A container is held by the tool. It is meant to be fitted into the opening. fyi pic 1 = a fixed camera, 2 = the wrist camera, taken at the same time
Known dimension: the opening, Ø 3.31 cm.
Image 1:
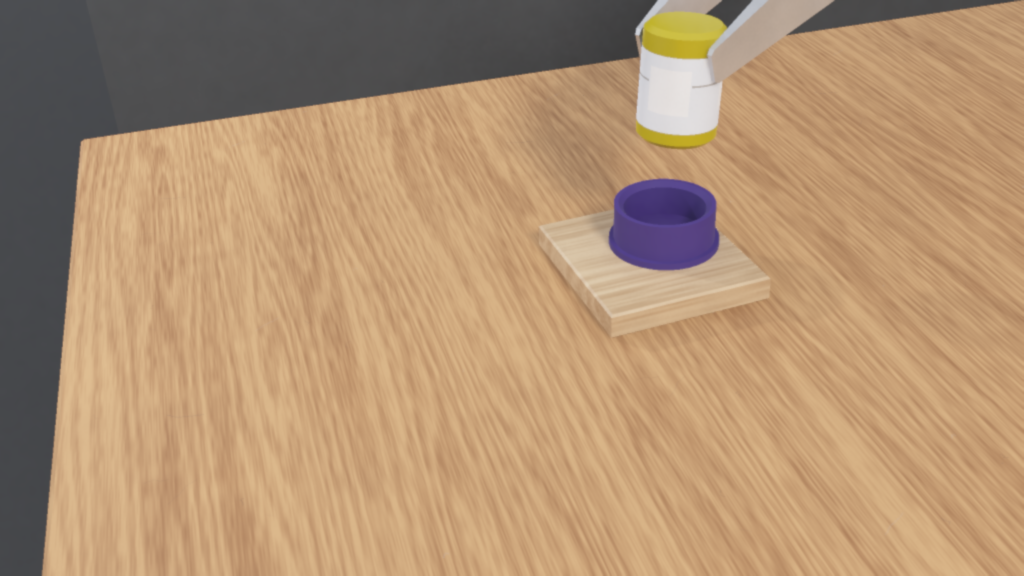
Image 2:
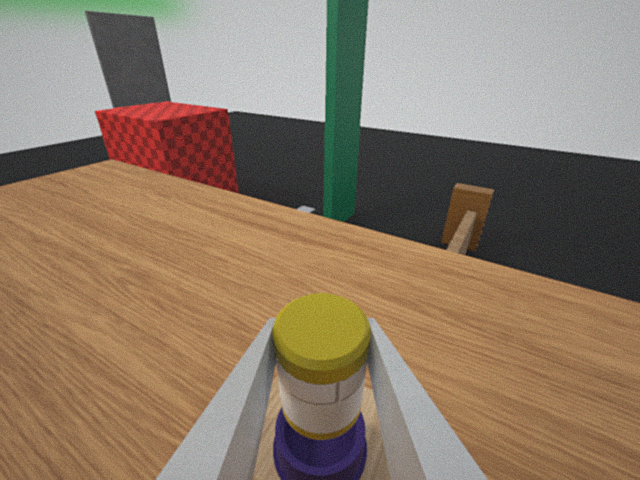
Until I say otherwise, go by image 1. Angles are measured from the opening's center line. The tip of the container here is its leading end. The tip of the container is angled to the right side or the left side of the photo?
It is angled to the left side.

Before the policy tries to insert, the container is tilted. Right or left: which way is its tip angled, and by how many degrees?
Left, 3 degrees

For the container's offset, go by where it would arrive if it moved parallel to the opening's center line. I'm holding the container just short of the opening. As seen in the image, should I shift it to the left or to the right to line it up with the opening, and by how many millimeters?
To the left, 3 mm

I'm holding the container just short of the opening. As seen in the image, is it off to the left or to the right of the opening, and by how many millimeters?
To the right, 3 mm

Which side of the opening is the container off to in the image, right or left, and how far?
Right, 3 mm

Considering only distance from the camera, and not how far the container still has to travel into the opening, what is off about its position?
It is too far from the camera

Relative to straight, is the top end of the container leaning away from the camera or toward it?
It leans 3 degrees away from the camera.
